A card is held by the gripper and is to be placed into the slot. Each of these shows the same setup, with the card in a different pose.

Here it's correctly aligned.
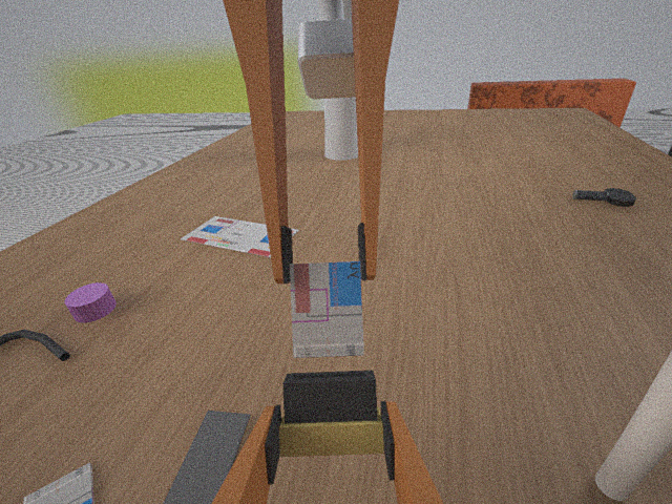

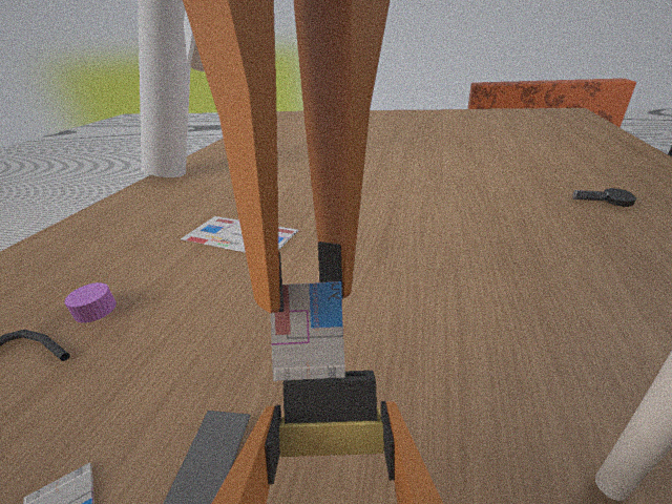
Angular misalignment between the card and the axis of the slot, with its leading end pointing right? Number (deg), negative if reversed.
0
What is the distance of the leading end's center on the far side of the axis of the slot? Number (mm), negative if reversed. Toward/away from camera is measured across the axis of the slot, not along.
-2
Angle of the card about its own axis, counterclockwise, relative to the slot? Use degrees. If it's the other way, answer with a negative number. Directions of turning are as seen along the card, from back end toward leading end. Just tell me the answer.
2
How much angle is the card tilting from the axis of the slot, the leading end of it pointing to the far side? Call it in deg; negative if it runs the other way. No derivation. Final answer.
0
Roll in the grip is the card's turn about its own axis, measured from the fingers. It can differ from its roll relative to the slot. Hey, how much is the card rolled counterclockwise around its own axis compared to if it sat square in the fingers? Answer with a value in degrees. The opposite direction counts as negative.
-31
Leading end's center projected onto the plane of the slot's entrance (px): (309, 378)
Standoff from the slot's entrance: 0 mm

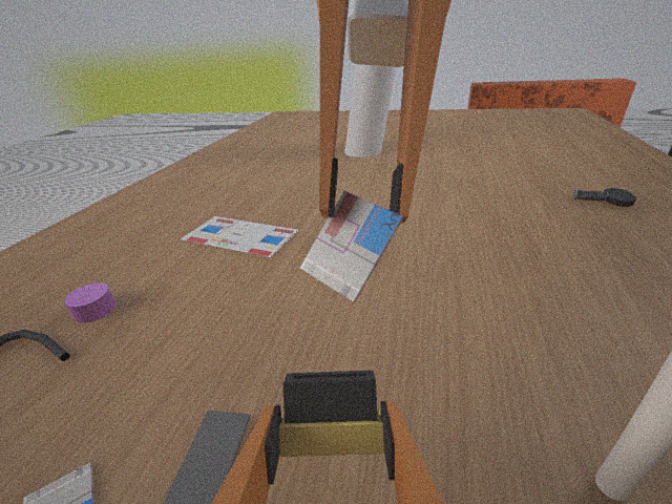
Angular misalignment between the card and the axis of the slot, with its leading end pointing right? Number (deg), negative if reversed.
-32
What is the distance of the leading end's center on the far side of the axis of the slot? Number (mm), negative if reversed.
0
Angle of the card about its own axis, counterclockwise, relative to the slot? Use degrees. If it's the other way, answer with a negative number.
-27
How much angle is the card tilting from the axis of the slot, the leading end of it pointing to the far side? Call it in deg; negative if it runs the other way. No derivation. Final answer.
0
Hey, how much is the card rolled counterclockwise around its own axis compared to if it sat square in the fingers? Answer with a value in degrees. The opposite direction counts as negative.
-27
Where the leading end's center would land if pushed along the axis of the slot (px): (330, 375)
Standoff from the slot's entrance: 31 mm

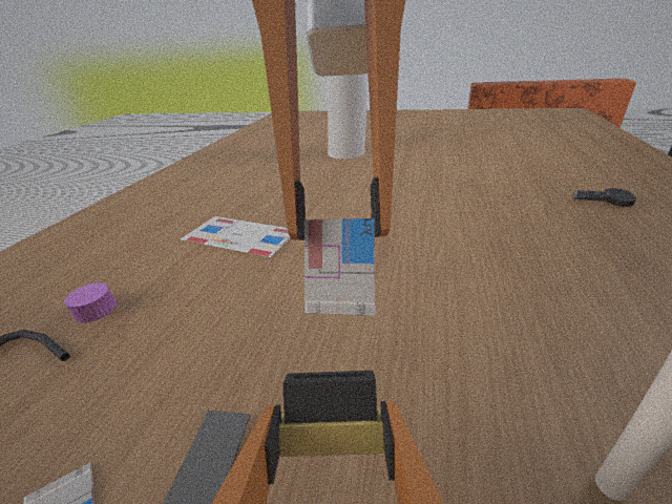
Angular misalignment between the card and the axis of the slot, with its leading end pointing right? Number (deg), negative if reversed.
-2
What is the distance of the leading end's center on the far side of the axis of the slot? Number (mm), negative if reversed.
-2
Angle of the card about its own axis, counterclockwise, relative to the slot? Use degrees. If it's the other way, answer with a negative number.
-13
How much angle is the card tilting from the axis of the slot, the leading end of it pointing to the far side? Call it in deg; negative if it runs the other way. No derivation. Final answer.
0
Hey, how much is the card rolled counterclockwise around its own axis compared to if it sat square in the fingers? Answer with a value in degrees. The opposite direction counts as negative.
-13
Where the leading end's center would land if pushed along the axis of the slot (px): (341, 376)
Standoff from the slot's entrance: 21 mm

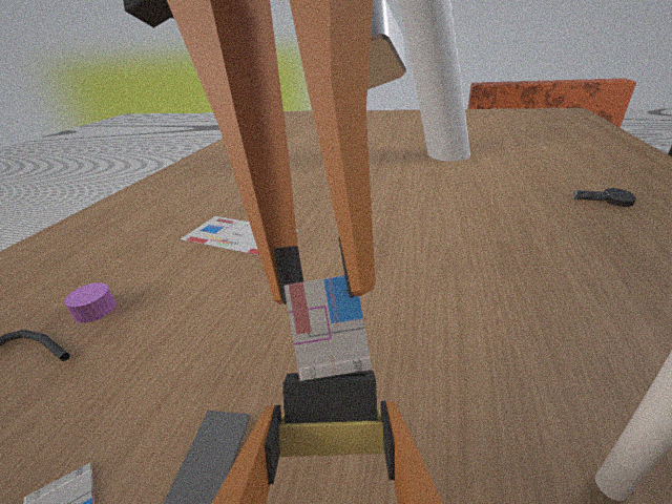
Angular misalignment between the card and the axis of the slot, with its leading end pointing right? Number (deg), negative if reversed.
7
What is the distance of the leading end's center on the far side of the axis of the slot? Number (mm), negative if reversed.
-4
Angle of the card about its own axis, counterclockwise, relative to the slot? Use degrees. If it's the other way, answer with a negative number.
-1
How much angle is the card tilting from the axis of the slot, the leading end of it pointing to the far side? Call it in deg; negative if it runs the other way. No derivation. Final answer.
0
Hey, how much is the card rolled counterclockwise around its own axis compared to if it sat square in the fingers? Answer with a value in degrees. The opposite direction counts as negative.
23
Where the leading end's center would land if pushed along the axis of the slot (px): (336, 379)
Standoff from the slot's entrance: 2 mm

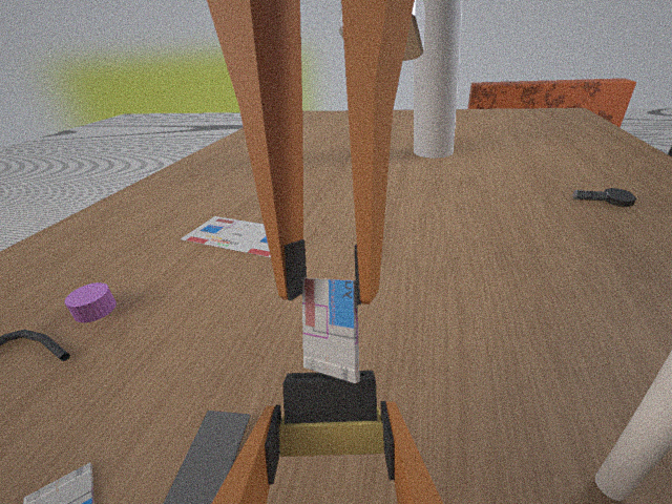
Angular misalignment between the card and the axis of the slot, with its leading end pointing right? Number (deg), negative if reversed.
-1
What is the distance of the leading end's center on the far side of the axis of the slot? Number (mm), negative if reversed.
-2
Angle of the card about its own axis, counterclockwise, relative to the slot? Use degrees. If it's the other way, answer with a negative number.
-42
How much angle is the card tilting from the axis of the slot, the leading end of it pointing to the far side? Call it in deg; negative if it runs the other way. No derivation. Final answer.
-1
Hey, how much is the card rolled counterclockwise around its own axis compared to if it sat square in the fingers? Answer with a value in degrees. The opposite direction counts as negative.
-24
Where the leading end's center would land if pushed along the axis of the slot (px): (329, 377)
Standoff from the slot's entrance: 1 mm

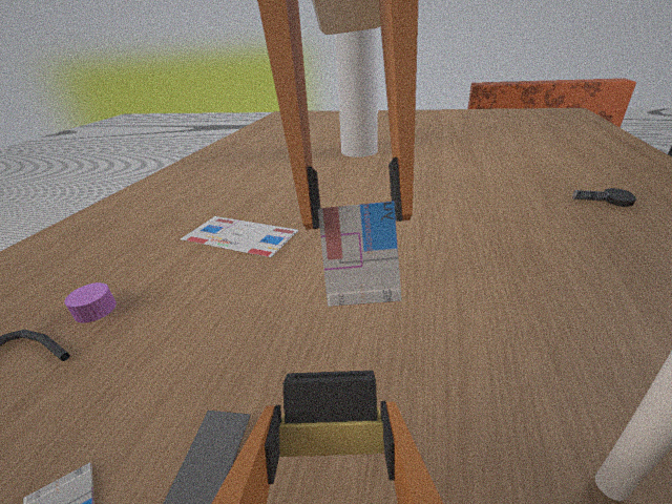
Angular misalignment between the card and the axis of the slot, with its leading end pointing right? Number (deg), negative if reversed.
3
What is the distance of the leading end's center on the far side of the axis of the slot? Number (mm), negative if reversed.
-5
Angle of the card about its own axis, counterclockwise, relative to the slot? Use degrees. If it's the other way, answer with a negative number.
-3
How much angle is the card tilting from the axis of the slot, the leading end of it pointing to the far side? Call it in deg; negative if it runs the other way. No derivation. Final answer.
6
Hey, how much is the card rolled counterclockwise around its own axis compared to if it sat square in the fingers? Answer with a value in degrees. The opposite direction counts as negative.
0
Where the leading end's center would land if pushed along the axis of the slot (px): (367, 379)
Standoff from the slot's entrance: 25 mm

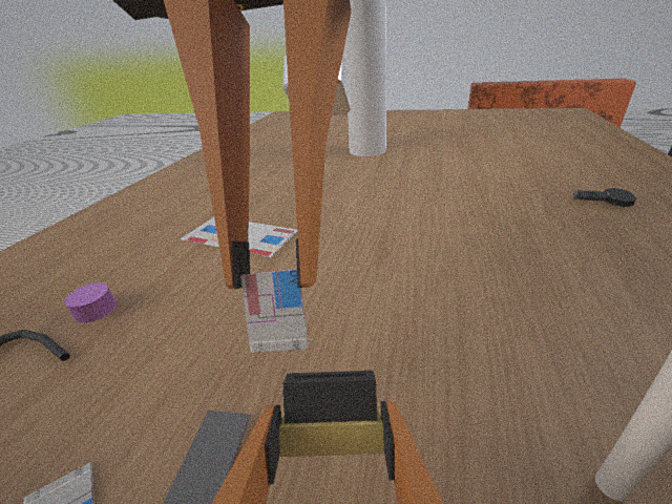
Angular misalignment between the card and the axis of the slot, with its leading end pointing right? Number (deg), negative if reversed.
4
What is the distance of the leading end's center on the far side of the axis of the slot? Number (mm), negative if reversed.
24
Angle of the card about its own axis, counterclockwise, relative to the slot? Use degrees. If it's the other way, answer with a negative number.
-8
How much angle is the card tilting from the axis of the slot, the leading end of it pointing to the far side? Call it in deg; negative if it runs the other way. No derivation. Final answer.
1
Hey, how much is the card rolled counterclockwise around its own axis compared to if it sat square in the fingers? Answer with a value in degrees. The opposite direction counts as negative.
0
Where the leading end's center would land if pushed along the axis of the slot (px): (279, 358)
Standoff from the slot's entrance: 3 mm
